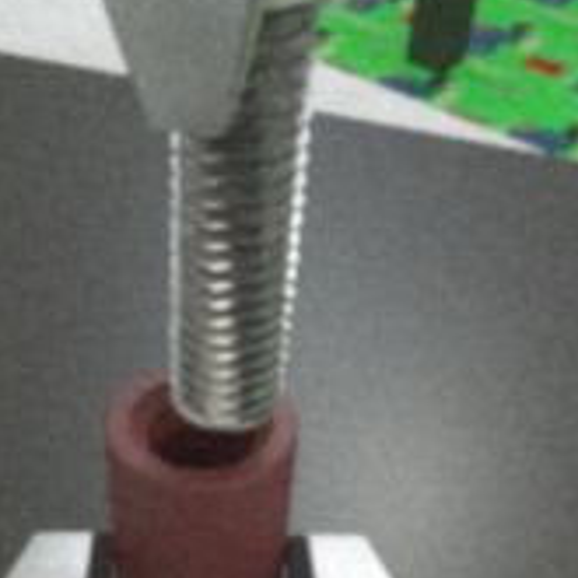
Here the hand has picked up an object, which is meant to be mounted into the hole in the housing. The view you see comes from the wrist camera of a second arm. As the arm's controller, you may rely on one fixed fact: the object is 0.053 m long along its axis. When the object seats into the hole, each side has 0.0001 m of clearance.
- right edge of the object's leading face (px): (279, 400)
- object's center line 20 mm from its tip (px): (235, 221)
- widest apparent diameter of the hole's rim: 111 px
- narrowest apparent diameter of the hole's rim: 71 px
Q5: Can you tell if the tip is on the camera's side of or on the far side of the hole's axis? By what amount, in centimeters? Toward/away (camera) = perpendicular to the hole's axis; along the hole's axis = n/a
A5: 0.05 cm to the camera's side
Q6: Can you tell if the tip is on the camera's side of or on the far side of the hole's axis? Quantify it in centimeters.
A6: 0.05 cm to the camera's side
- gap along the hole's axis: 0.34 cm
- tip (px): (225, 398)
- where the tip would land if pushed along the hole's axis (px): (224, 423)
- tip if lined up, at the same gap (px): (201, 395)
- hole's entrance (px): (200, 420)
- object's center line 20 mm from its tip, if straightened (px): (231, 224)
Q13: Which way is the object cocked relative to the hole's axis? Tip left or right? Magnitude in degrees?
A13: 1.1° left
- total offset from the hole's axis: 0.27 cm
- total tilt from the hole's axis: 2.0°
